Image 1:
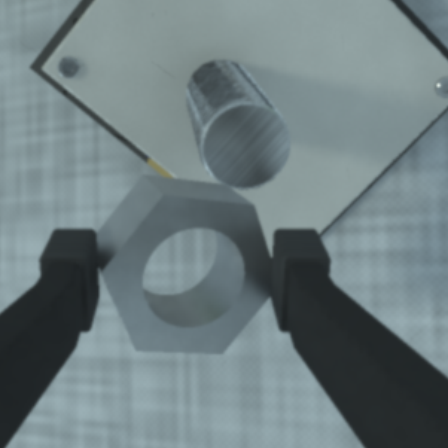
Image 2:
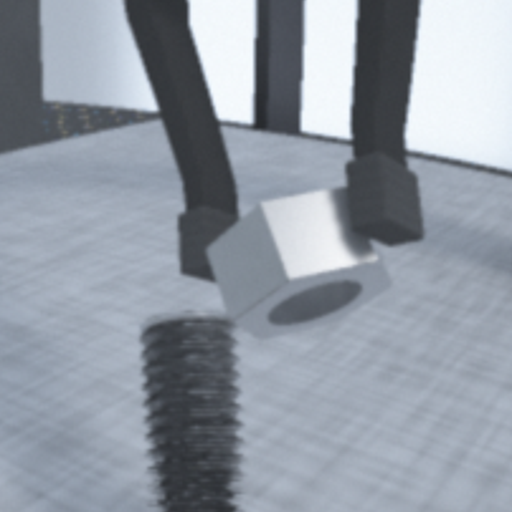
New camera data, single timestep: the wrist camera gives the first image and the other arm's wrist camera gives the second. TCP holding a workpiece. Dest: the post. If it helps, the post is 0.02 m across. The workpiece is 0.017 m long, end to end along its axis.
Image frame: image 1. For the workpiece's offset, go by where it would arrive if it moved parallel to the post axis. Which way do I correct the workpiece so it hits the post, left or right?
right

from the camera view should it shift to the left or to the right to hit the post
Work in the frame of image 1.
to the right

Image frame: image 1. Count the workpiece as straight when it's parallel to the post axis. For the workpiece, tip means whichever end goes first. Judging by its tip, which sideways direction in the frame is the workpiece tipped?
Left

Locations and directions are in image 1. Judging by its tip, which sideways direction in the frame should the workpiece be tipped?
Right

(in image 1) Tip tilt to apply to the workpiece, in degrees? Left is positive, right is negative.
-14°

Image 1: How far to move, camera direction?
17.3 mm toward the camera.
